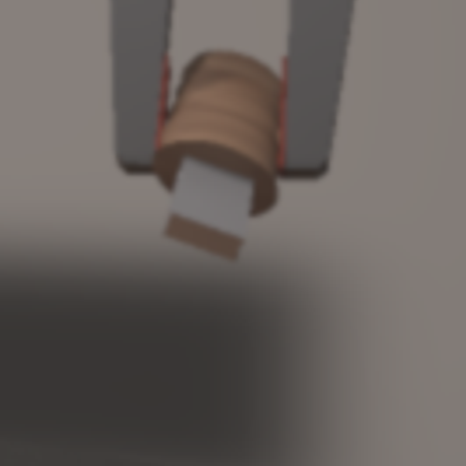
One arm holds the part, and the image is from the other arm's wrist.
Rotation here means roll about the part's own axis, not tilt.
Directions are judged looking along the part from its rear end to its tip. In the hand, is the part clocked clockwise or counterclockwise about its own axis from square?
counterclockwise
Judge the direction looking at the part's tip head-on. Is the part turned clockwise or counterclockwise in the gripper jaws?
clockwise
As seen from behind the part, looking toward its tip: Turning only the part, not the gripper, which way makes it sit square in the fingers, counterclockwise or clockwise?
clockwise
